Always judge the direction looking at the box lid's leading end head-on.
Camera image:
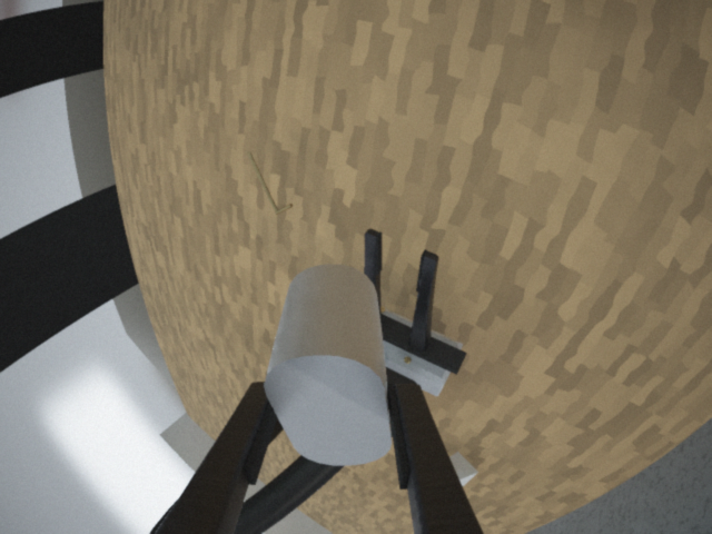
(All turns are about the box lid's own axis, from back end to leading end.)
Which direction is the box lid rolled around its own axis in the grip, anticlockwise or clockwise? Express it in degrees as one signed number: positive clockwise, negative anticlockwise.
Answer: 8
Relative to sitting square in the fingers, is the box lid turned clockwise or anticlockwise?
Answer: Clockwise
